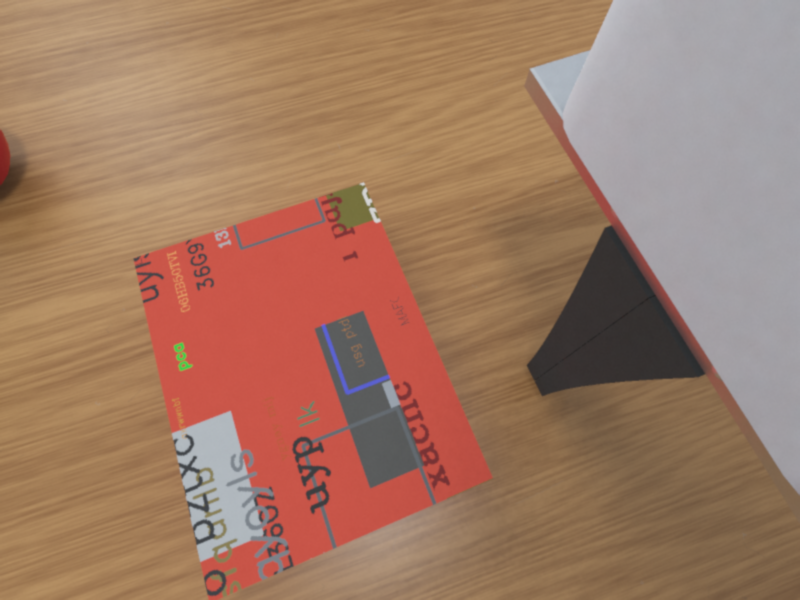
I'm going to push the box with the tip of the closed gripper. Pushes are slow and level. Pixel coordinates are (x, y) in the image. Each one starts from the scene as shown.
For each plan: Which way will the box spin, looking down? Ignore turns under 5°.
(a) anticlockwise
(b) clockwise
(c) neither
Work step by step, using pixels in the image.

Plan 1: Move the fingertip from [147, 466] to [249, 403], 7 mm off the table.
Center of mass: [304, 366]
The line of the push goes through the center of mass.
That leaves almost no lever to turn it.
Answer: c

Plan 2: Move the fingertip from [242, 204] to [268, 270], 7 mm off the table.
Center of mass: [304, 366]
The line of the push goes through the center of mass.
That leaves almost no lever to turn it.
Answer: c

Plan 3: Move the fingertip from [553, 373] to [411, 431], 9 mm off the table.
Center of mass: [304, 366]
Looking along the push, its line passes 37 mm left of the center of mass.
Pushing on the left turns it clockwise.
Answer: b
